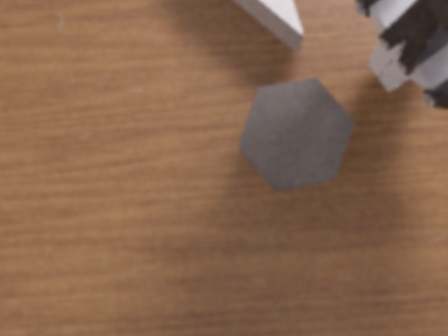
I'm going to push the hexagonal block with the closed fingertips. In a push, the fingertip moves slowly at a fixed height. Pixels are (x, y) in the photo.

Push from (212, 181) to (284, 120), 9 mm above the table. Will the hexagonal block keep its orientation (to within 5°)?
No.
